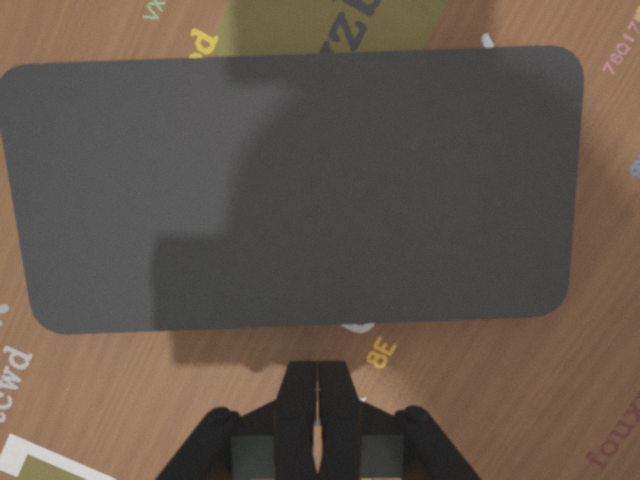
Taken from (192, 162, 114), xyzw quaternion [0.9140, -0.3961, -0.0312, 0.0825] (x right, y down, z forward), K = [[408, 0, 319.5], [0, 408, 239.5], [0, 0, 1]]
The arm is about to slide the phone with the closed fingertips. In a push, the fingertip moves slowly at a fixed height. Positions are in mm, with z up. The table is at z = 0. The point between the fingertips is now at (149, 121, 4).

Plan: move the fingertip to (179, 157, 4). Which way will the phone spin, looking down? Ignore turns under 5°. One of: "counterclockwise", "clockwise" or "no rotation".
no rotation
